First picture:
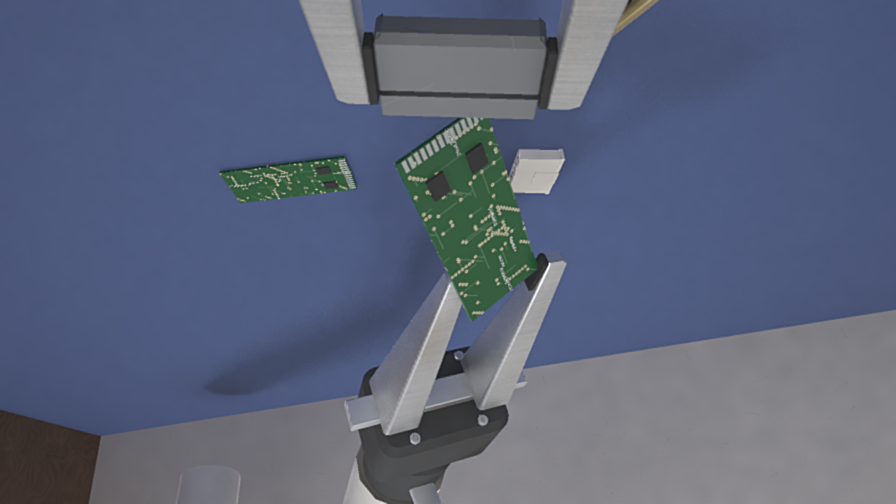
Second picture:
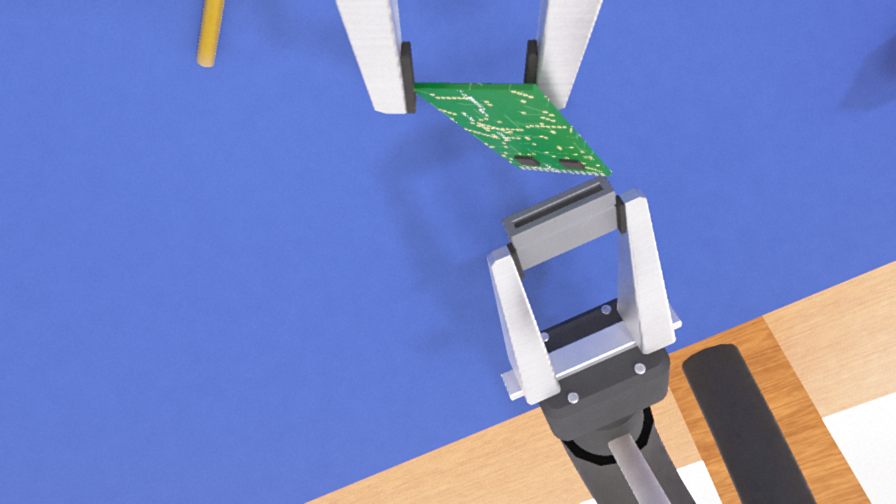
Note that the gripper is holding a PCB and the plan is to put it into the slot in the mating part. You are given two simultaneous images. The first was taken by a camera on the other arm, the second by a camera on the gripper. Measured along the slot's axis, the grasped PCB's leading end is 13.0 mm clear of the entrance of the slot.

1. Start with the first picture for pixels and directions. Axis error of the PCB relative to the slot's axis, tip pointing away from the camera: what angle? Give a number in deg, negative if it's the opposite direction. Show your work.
Tip at [439, 132]
50 mm back along its center line: [489, 256]
If it were straight, that would be at [440, 230]
The difference has a component of 32.5 px towards the camera
At about 2.63 px/mm, that's 32.5 / 2.63 = 12.4 mm
Its back end leans asin(12.4 / 50) = 14° that way, so its tip points away from the camera
Final answer: 14

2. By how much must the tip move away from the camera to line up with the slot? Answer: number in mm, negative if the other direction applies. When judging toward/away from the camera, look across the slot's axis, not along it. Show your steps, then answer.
The first picture: tip at [439, 132], slot at [458, 104]
The second picture: tip at [563, 170], slot at [557, 205]
Let g be the gap along the axis, d the offset away from the first picture's camera, and s the offset to the right in the first picture
s ≈ -4.7 mm
In the first picture it looks 7.2 mm out along the axis: 0.68 g - 0.73 d - 0.02 s = 7.2
In the second picture it looks 10.3 mm out along the axis: 0.58 g + 0.79 d - 0.19 s = 10.3
Solving: g = 13.0 mm, d = 2.4 mm
Final answer: -2.4

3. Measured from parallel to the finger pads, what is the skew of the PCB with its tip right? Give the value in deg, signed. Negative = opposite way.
-25

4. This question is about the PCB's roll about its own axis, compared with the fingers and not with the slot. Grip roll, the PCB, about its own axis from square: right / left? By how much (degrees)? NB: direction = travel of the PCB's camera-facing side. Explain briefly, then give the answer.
Across its tip, its midline runs from [395, 163] to [482, 102]
Square in the fingers, that would run from [390, 158] to [488, 106]
So it's rolled about 12° right
Final answer: 12 degrees right

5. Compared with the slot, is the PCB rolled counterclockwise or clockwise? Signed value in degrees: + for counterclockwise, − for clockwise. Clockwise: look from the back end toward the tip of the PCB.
-40

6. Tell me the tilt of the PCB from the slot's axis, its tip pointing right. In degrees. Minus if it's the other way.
-19

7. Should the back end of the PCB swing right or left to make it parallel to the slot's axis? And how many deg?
19 degrees left

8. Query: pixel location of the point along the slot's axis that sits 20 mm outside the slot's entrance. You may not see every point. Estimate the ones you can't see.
[456, 155]

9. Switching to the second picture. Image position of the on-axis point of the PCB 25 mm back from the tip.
[537, 146]

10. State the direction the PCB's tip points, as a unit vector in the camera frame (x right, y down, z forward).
[0.45, 0.15, 0.88]

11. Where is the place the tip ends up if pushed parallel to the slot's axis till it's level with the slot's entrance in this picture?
[568, 194]

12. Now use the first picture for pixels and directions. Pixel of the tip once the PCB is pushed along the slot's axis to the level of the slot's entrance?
[439, 97]

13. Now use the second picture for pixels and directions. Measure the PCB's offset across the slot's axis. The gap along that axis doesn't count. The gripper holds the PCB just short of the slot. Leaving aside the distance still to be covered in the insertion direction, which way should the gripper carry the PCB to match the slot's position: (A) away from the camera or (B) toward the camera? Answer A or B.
B
